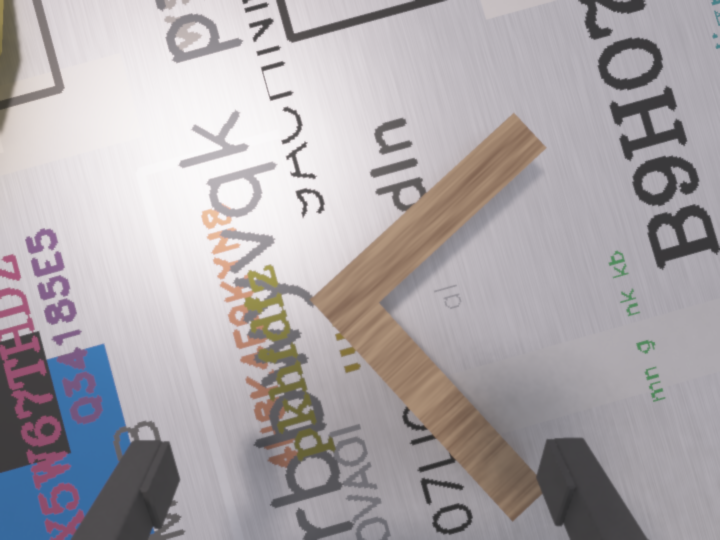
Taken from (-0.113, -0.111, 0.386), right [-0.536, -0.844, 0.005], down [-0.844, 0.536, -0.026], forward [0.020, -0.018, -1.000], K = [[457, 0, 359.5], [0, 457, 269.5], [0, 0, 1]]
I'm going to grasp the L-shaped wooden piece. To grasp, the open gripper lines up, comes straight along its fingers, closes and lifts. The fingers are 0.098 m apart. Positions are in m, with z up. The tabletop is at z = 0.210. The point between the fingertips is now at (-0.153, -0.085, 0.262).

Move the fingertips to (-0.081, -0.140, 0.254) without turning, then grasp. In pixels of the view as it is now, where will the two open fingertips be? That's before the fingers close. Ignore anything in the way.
(216, 135) and (554, 135)

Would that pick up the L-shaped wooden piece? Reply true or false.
false

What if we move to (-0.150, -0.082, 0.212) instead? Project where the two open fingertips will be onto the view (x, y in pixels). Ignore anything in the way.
(216, 408) and (475, 406)

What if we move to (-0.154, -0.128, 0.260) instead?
(311, 376) and (667, 375)

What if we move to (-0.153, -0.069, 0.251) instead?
(142, 476) and (477, 474)

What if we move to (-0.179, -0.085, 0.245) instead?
(243, 511) and (564, 509)
